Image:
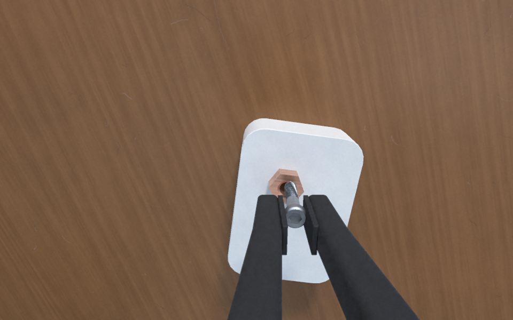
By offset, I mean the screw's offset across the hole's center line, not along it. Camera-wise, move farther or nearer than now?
Farther
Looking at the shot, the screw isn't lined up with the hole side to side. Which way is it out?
Right
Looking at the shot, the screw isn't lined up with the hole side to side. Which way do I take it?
Left
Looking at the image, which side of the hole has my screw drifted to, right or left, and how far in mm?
Right, 2.0 mm
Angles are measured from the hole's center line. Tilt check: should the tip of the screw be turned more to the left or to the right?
left
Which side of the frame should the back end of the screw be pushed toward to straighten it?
Right
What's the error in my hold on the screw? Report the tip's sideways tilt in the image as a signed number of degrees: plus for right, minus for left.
2°
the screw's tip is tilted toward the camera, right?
no
